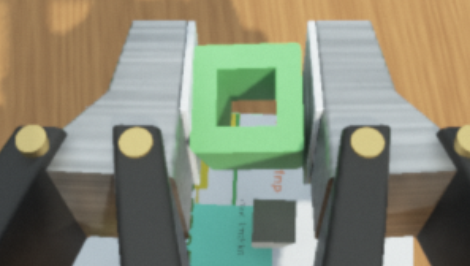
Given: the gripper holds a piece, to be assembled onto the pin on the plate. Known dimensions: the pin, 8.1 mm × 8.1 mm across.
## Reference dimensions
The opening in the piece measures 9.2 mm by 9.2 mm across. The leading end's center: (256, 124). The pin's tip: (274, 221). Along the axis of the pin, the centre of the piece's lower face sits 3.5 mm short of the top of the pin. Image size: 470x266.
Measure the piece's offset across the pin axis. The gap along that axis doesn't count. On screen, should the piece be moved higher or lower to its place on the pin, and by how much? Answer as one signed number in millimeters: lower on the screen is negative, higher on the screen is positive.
-17.8 mm

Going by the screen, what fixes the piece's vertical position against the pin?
Bring it lower

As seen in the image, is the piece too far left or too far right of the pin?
Too far left

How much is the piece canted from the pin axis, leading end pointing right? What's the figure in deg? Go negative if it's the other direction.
5

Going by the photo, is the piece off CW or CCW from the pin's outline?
It's off 2° CCW.

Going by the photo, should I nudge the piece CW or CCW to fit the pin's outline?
Nudge it 2° CW.

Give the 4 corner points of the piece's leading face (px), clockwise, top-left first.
(211, 81), (300, 79), (303, 169), (209, 170)

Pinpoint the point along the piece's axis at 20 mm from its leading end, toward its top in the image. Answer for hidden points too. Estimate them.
(246, 96)

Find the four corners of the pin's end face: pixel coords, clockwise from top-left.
(253, 198), (296, 200), (295, 243), (251, 241)

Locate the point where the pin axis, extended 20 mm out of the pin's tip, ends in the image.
(279, 212)

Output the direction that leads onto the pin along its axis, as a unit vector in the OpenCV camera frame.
[0.00, 0.36, 0.93]

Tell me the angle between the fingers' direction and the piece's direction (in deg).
69 degrees

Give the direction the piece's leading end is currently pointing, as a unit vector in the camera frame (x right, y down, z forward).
[0.08, 0.34, 0.94]

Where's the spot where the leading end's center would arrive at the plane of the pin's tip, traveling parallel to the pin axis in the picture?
(255, 128)
